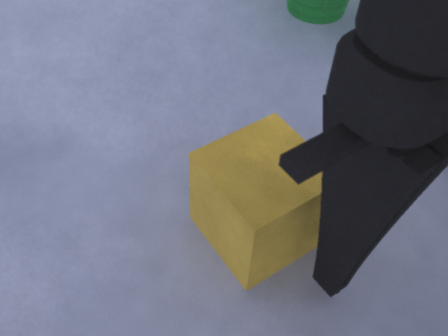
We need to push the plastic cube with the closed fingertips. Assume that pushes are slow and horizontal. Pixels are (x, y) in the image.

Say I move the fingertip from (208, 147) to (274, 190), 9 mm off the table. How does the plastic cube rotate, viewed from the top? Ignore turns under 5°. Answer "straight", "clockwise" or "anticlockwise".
clockwise
